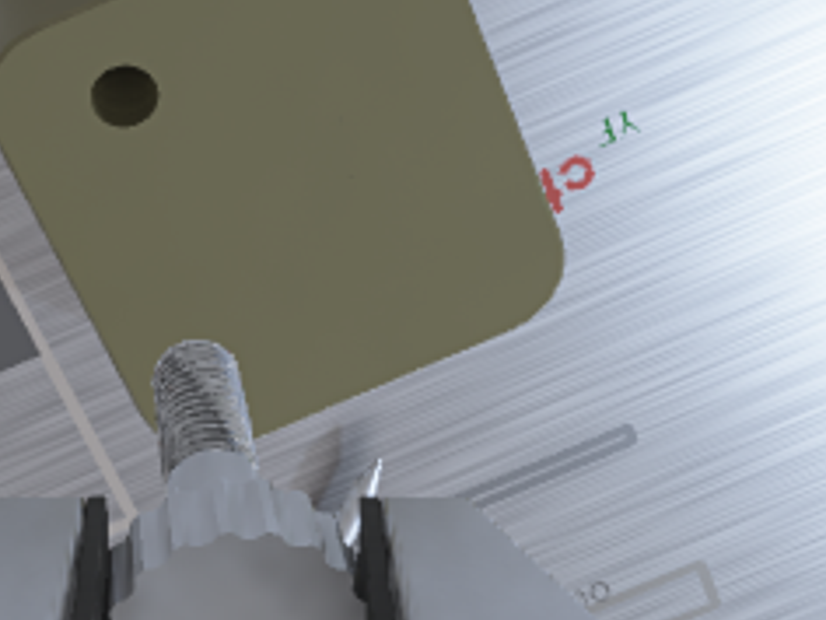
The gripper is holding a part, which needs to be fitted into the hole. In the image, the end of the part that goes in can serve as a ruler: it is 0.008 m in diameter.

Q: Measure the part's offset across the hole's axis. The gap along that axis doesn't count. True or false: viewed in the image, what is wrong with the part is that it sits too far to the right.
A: True
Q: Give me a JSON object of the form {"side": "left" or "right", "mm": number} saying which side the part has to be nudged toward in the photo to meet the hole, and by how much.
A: {"side": "left", "mm": 3}
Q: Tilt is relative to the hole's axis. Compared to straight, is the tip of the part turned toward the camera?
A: No
